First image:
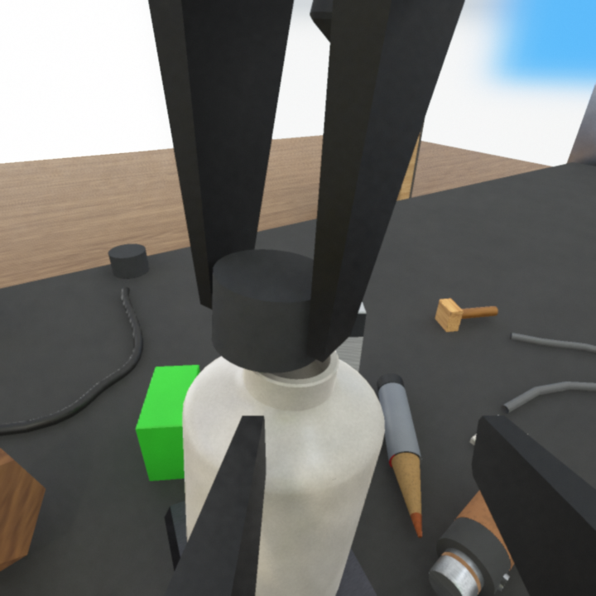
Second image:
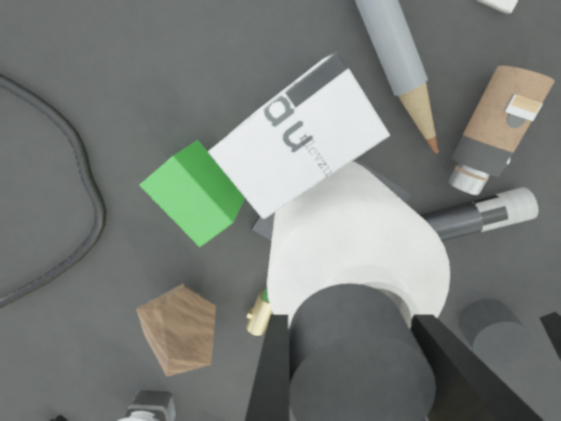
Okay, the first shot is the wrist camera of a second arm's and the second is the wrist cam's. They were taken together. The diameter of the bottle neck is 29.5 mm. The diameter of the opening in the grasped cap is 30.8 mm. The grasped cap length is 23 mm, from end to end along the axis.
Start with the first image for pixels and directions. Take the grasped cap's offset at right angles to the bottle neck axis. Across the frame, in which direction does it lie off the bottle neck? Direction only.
left

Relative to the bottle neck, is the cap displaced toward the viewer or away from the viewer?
Away from the viewer

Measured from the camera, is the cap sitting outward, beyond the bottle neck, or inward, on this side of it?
Outward

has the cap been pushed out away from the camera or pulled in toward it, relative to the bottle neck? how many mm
pushed out away from the camera, 2.7 mm
